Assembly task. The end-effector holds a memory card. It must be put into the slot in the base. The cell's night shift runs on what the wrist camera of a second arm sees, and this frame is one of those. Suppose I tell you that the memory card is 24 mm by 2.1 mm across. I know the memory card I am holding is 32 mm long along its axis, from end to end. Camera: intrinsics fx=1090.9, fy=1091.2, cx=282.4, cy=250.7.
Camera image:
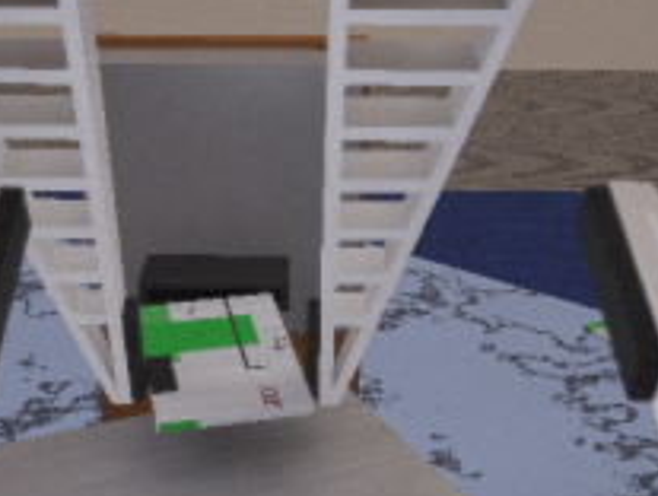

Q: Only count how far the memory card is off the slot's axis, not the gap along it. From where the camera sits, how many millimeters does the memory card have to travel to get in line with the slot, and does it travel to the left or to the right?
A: 1.4 mm, to the right
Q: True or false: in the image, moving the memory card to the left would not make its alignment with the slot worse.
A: False
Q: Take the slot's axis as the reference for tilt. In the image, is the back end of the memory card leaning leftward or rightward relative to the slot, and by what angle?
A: Rightward, 15°
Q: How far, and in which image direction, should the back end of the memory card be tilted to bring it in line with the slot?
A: 15° to the left
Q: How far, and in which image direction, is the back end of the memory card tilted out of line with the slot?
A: 15° to the right
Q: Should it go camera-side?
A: No.
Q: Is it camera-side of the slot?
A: Yes.
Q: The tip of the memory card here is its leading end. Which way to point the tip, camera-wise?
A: Away from the camera.
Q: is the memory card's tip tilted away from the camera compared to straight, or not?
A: no
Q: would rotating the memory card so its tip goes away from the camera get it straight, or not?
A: yes
